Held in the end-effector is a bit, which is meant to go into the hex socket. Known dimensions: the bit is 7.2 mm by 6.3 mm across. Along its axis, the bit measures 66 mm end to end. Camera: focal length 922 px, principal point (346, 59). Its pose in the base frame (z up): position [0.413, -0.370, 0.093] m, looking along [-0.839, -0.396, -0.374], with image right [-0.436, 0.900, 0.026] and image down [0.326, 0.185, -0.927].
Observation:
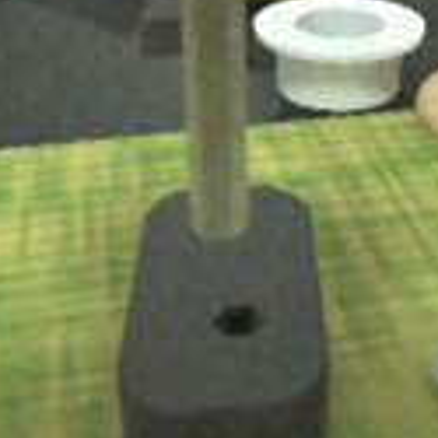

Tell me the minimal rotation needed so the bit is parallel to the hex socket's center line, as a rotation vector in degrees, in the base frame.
[0, 0, 0]

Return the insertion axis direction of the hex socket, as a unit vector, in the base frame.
[0.00, 0.00, -1.00]

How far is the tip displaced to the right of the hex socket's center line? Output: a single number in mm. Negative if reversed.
-2

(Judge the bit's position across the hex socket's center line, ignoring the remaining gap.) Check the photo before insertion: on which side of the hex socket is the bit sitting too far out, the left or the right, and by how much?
The left, 2 mm

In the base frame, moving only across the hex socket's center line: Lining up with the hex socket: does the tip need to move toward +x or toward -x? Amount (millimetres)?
6 mm -x

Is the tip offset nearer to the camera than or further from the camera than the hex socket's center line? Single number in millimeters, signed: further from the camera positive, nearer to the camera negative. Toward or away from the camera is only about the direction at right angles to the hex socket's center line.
-5

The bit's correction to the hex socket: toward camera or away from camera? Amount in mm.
Away from camera, 5 mm.

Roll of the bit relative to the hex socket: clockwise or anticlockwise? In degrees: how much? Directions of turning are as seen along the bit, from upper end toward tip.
3 degrees clockwise
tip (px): (219, 228)
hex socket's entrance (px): (239, 320)
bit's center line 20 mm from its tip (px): (215, 83)
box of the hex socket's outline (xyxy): [213, 305, 264, 336]
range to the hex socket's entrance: 13.4 cm
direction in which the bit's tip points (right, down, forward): [-0.03, 0.93, 0.37]

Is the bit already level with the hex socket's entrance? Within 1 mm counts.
no
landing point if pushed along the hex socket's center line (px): (223, 346)
